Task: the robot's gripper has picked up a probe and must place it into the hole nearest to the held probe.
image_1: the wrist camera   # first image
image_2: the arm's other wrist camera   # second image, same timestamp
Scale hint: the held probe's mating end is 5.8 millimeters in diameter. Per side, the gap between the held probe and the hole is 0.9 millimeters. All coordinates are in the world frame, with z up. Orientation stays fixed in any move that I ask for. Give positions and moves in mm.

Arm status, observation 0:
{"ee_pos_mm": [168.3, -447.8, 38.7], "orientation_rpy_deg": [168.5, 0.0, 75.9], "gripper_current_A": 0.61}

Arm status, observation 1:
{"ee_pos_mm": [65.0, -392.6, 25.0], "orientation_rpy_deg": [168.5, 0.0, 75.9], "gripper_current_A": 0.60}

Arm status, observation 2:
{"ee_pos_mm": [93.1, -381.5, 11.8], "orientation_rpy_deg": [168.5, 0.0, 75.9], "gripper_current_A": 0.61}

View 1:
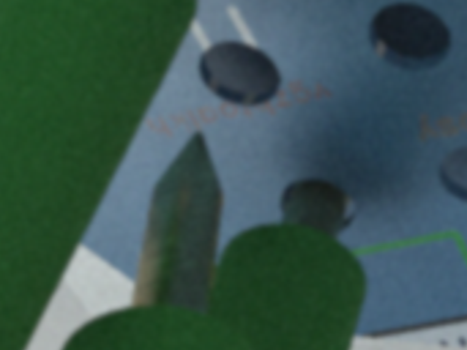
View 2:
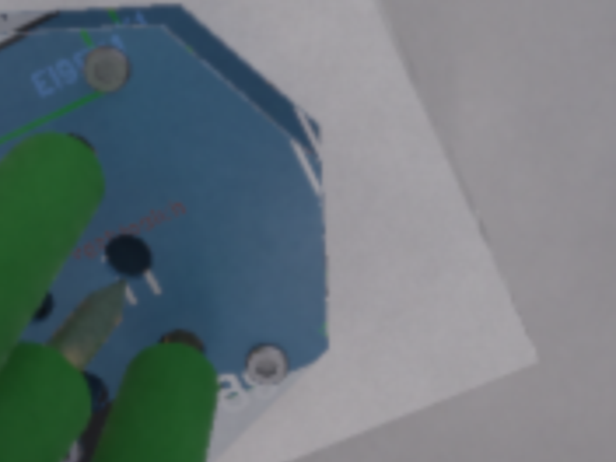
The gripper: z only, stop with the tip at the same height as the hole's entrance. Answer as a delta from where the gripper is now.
[0.0, 0.0, -9.1]
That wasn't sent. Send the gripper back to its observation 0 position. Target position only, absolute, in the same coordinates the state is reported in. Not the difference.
[168.3, -447.8, 38.7]
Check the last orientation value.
[168.5, 0.0, 75.9]
